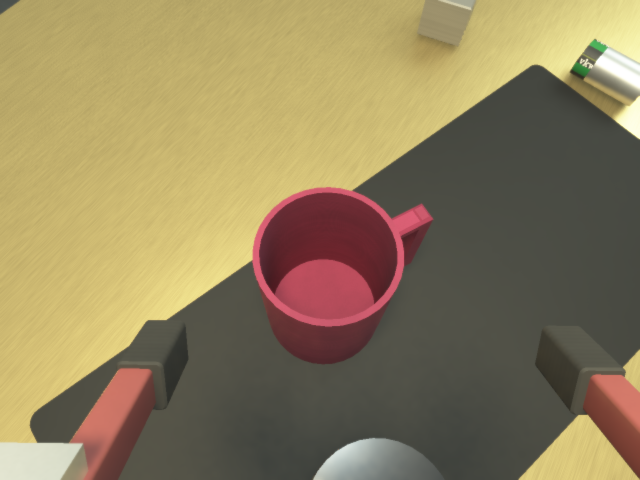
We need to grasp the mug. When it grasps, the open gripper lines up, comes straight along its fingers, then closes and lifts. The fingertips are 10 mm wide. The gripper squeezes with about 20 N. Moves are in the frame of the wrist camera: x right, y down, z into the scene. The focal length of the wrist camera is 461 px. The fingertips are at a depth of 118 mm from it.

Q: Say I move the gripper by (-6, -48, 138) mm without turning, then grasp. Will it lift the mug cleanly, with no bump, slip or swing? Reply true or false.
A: false

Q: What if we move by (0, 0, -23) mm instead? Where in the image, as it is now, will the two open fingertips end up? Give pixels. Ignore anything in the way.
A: (156, 365) and (588, 371)

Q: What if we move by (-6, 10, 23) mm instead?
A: (187, 357) and (481, 361)

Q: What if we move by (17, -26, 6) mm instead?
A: (258, 239) and (591, 244)

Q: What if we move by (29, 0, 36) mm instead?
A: (305, 317) and (573, 321)

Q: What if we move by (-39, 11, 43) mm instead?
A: (110, 345) and (368, 349)

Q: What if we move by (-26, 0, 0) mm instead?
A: (83, 341) and (435, 346)

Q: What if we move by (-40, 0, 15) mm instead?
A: (65, 329) and (376, 333)
